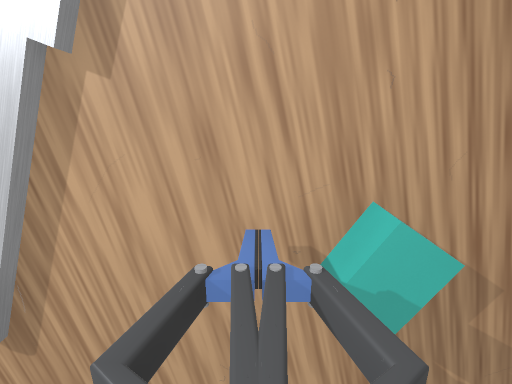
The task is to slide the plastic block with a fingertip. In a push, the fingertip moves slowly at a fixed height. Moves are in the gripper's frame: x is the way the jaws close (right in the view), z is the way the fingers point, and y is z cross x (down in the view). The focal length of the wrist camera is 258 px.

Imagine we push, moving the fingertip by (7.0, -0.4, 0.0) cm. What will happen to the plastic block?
It slides, and turns clockwise by about 30° (seen from above).

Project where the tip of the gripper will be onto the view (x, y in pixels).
(390, 231)

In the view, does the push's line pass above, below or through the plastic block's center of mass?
Above it
